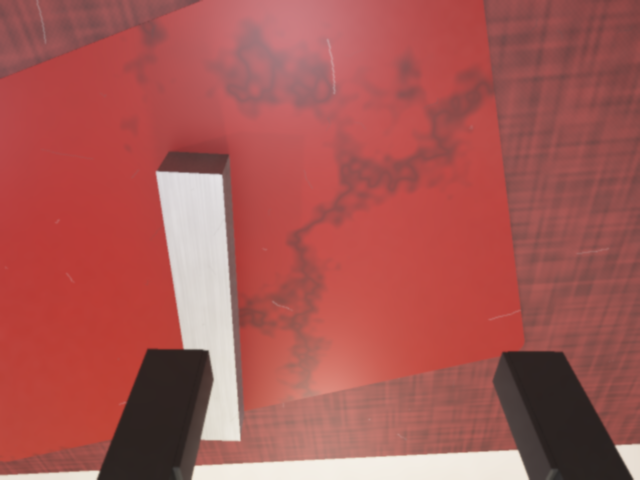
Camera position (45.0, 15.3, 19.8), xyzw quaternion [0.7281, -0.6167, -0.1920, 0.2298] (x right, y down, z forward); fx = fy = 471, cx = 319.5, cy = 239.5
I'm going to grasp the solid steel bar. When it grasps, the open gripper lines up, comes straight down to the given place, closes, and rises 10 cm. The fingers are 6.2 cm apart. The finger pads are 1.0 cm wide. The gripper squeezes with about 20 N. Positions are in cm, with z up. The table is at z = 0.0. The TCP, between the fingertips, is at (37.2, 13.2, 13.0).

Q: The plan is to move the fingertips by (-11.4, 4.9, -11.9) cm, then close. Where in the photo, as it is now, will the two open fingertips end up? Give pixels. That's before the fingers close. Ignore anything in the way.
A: (153, 322) and (266, 323)

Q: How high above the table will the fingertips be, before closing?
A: 1.1 cm

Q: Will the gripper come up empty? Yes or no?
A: No

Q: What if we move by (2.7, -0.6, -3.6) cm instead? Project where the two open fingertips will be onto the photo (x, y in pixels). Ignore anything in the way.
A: (265, 181) and (512, 183)

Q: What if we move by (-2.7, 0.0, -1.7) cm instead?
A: (219, 379) and (441, 380)

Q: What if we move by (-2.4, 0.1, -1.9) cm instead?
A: (218, 366) and (440, 367)

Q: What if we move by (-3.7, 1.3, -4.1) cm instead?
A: (190, 336) and (378, 337)

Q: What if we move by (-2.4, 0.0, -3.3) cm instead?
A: (228, 331) and (432, 333)

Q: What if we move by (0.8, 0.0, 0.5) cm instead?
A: (208, 358) and (520, 360)

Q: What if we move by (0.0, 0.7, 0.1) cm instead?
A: (179, 363) and (468, 365)
